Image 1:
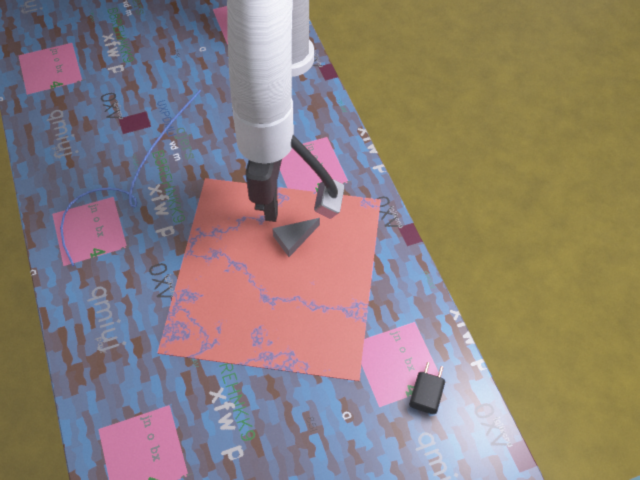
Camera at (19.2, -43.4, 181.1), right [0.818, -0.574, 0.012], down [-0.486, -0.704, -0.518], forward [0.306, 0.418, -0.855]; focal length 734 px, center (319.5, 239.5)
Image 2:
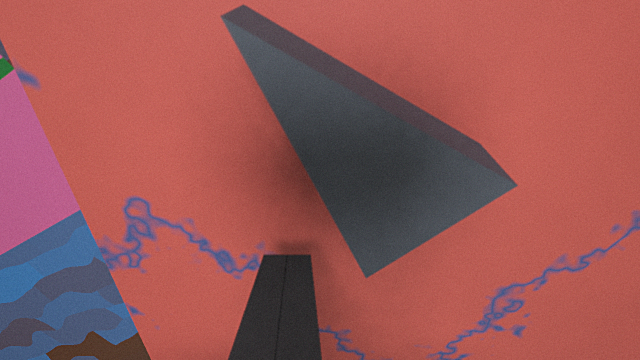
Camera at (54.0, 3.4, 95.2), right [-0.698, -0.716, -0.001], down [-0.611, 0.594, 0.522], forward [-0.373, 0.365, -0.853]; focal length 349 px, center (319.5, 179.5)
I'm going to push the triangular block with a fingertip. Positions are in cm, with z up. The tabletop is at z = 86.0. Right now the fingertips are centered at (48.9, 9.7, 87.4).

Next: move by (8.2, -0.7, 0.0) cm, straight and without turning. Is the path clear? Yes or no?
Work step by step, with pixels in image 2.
Path of the gripper's tip: (289, 270) to (31, 59)
Height above the table: 1.4 cm to 1.4 cm
Nothing is in the way.
Answer: Yes
